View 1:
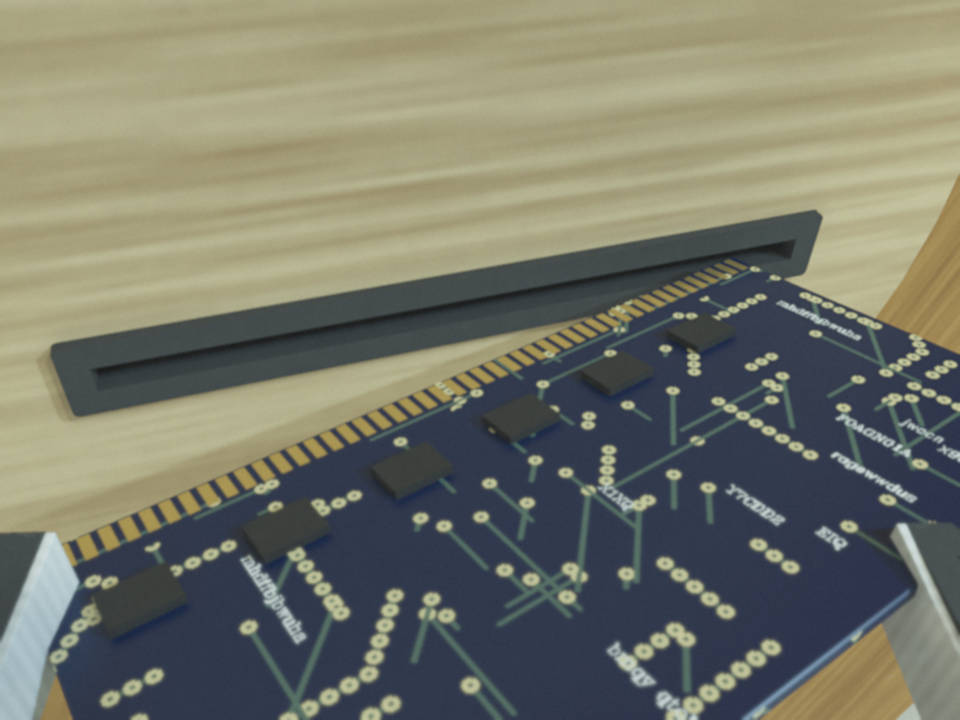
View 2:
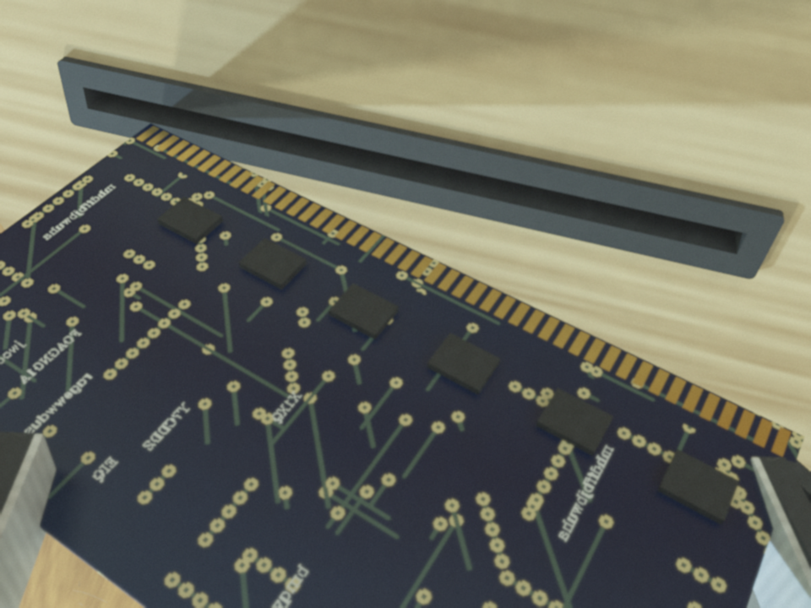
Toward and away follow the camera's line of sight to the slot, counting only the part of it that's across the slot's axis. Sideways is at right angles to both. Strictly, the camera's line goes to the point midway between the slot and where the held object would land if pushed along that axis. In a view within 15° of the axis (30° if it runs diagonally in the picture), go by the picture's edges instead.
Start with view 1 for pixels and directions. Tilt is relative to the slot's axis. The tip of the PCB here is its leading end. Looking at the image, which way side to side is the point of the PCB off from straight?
Left
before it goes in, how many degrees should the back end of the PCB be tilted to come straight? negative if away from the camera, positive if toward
-4°
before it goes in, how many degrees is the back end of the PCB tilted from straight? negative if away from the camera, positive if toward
+4°
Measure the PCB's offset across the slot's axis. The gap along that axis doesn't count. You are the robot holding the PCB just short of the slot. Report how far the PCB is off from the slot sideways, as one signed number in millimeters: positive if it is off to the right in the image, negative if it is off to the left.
-8 mm
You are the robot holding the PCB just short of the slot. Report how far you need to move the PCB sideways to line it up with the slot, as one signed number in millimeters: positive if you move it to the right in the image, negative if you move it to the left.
+8 mm
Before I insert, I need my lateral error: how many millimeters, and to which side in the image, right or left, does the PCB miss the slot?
8 mm, left
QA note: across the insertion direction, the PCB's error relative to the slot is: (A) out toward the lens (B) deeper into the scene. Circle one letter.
A
